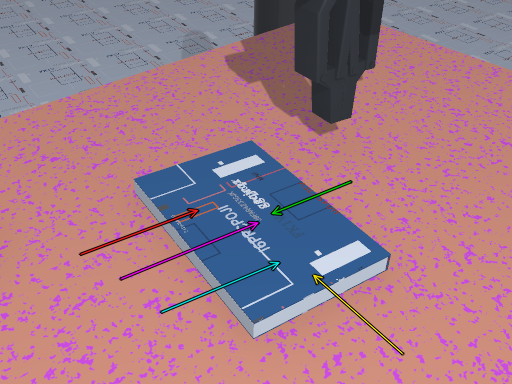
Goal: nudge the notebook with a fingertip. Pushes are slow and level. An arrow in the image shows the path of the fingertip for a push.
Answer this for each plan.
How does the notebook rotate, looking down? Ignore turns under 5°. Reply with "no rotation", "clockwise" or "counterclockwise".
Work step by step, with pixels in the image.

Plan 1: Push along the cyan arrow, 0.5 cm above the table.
Center of mass: (252, 221)
Path: (161, 312) to (278, 262)
Looking along the push, its line passes 3.5 cm right of the center of mass.
Pushing on the right turns it counterclockwise.
Answer: counterclockwise
